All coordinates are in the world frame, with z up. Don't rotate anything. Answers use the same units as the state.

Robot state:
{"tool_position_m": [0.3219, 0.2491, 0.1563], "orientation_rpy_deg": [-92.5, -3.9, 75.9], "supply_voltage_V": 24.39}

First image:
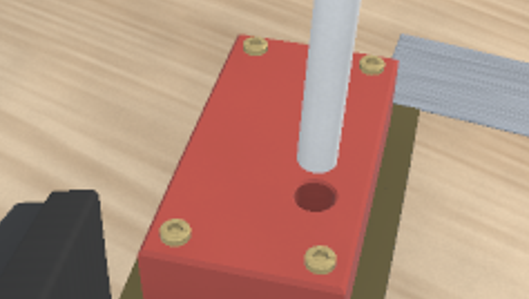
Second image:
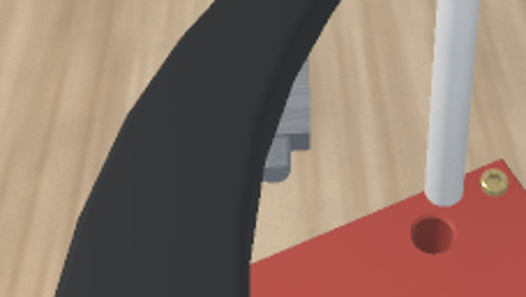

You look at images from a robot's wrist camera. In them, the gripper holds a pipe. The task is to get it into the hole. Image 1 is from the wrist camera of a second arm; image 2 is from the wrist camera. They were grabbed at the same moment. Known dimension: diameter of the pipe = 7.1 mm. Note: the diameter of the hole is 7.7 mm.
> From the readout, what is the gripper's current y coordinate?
0.2491 m

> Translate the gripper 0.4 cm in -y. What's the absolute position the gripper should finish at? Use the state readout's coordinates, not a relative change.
[0.3219, 0.2451, 0.1563]
